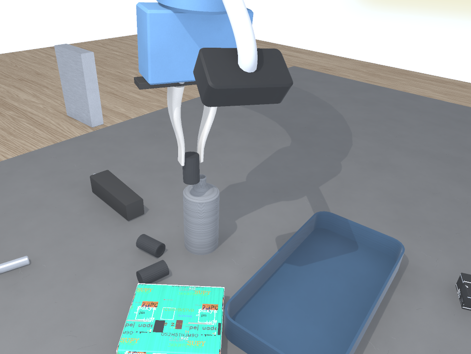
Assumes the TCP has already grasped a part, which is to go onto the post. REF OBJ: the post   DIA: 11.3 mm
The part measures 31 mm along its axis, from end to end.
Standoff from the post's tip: 3.6 mm
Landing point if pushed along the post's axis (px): (191, 183)
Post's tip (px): (201, 176)
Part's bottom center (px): (191, 180)
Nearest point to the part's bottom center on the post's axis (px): (201, 173)
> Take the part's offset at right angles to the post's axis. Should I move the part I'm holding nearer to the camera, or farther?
I should move it farther.
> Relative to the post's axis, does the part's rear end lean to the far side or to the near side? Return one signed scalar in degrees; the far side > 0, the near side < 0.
+3
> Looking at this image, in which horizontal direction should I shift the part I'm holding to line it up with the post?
To the right.
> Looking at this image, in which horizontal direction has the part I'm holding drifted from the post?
To the left.
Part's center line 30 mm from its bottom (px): (190, 156)
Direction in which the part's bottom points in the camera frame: [-0.02, 0.89, 0.46]
